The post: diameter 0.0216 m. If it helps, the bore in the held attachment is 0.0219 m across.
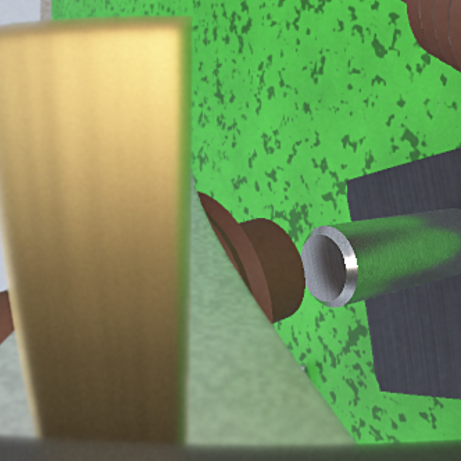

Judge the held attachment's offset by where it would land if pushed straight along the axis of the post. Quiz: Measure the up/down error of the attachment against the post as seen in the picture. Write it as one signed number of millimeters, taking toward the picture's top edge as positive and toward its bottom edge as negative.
+2.5 mm

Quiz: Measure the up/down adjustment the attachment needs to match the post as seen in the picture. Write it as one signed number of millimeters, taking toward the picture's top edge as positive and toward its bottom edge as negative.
-2.5 mm

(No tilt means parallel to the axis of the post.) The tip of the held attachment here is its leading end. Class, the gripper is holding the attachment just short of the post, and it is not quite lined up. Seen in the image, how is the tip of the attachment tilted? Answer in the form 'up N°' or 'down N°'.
up 6°

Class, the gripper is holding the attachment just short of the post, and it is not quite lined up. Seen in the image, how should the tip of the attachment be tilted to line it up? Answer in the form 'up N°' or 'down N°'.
down 6°

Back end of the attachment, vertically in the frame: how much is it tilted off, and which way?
6°, down

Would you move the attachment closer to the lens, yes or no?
Yes

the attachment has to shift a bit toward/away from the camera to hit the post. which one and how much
toward, 4.6 mm
